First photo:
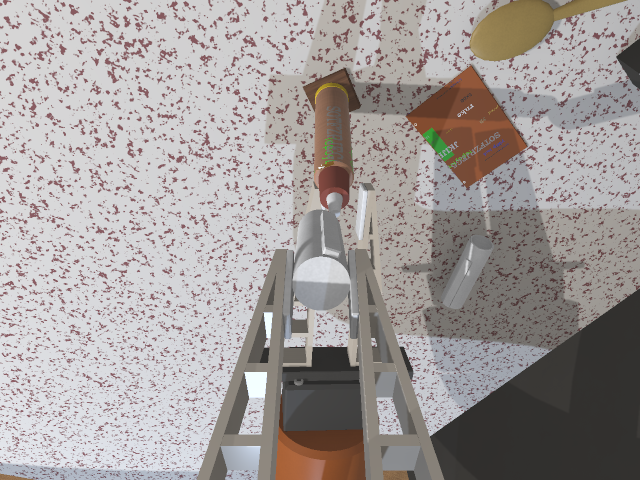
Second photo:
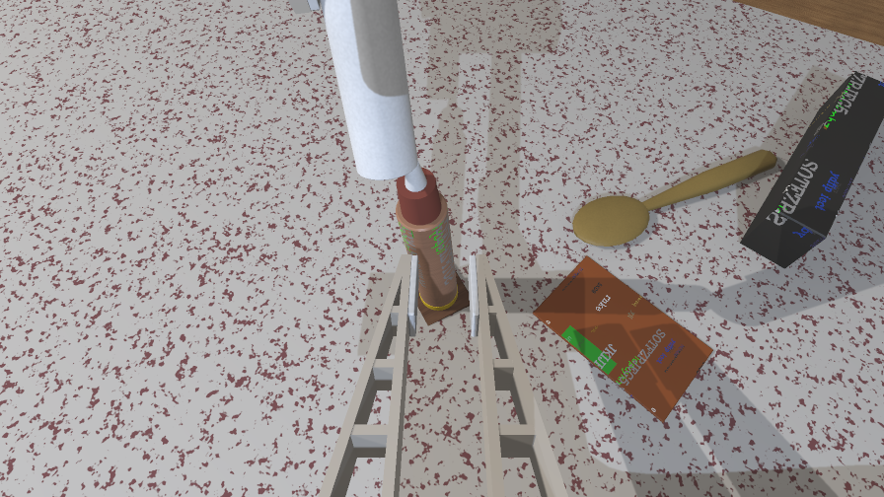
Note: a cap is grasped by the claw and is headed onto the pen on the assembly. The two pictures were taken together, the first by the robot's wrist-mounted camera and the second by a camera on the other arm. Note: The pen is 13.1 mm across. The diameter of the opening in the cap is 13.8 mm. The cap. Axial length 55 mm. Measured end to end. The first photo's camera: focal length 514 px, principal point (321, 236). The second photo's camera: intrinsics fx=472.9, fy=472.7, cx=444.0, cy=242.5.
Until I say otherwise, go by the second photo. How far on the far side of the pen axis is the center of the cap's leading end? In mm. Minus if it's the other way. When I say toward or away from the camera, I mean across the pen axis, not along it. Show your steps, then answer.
The second photo: leading end at (387, 166), pen at (411, 163)
The first photo: leading end at (319, 229), pen at (335, 213)
Let g be the gap along the axis, d the offset away from the second photo's camera, and s the offset to the right in the second photo
s ≈ -6.6 mm
In the second photo it looks 0.6 mm out along the axis: 0.63 g + 0.78 d + 0.03 s = 0.6
In the first photo it looks 6.0 mm out along the axis: 0.64 g - 0.76 d - 0.08 s = 6.0
Solving: g = 5.0 mm, d = -3.0 mm
Answer: -3.0
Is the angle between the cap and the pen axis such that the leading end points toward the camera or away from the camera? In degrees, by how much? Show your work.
If it were straight, the cap would be seen about 39° from end-on
It's seen about 65° from end-on
Its tail end leans 65 - 39 = 26° away from the camera, so its leading end points toward the camera
Answer: 26° toward
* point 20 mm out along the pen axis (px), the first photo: (336, 249)
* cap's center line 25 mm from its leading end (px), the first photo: (320, 250)
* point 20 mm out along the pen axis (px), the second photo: (401, 112)
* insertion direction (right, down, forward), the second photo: [0.07, 0.48, 0.88]
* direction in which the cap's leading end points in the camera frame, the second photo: [0.09, 0.81, 0.58]
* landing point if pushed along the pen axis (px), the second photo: (390, 177)
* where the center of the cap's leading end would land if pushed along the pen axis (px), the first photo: (319, 221)
